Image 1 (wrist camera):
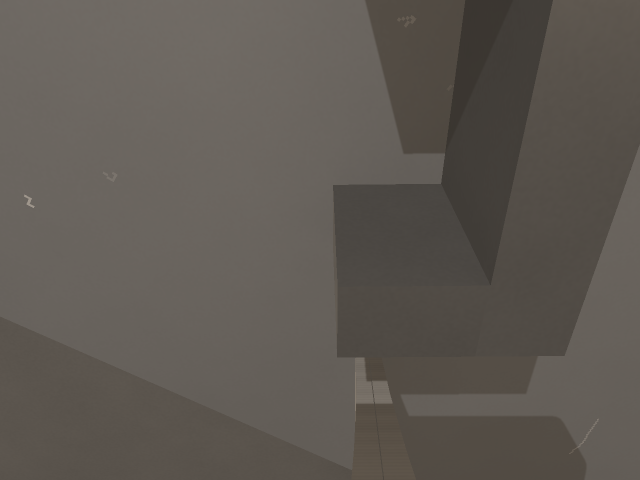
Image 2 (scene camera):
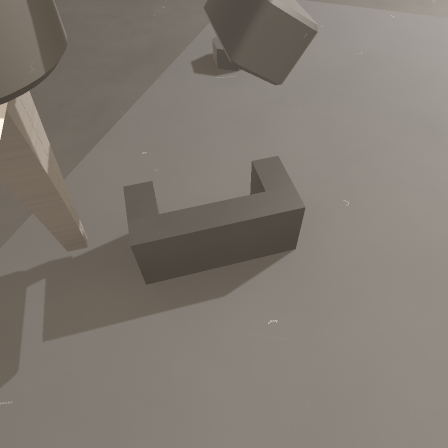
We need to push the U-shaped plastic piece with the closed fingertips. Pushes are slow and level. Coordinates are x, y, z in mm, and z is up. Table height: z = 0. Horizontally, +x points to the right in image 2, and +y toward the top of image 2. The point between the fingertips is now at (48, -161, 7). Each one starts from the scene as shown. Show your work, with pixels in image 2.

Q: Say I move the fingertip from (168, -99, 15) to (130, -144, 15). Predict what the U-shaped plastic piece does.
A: Center of mass: (215, 226)
Path: (296, 151) to (235, 209)
The line of the push goes through the center of mass.
The fingertip meets that side 54° from head-on, so it slides along it, and the force ends up left of the center of mass.
That turns it clockwise.
Answer: It slides, and turns clockwise by about 10° (seen from above).

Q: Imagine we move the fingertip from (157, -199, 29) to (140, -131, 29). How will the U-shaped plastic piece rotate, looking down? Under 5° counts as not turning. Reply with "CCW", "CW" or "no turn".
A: Center of mass: (215, 226)
Path: (305, 289) to (252, 171)
Looking along the push, its line passes 26 mm right of the center of mass.
Pushing on the right turns it counterclockwise.
Answer: CCW

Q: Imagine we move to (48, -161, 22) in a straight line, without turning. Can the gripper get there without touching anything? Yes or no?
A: Path of the gripper's tip: (78, 246) to (67, 228)
Height above the table: 7 mm to 22 mm
Nothing is in the way.
Answer: Yes

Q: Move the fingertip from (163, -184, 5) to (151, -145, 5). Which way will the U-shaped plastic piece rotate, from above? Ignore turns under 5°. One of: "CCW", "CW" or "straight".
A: Center of mass: (215, 226)
Path: (305, 283) to (273, 221)
Looking along the push, its line passes 33 mm right of the center of mass.
Pushing on the right turns it counterclockwise.
Answer: CCW

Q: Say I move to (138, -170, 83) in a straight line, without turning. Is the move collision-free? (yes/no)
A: Path of the gripper's tip: (78, 246) to (261, 135)
Height above the table: 7 mm to 83 mm
After 36 mm, a finger hits the U-shaped plastic piece at (126, 213).
Answer: no
